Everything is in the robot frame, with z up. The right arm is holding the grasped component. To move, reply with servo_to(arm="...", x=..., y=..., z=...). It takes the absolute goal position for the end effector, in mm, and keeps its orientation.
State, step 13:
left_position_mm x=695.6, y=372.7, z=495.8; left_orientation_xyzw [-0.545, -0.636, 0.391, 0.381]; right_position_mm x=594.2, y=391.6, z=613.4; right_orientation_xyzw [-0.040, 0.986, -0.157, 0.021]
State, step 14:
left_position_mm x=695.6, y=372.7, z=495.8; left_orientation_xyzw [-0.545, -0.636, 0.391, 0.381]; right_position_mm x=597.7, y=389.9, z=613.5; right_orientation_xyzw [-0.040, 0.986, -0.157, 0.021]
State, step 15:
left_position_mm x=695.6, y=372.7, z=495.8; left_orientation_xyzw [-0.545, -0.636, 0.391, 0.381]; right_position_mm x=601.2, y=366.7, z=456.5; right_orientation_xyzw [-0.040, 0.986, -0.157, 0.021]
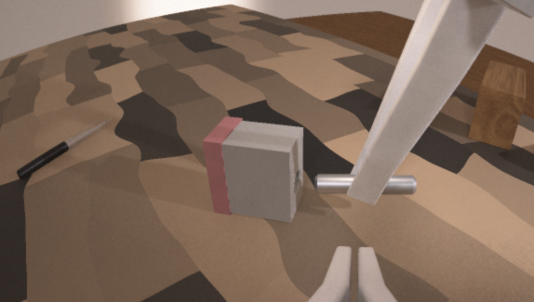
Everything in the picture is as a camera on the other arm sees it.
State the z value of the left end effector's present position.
495.8
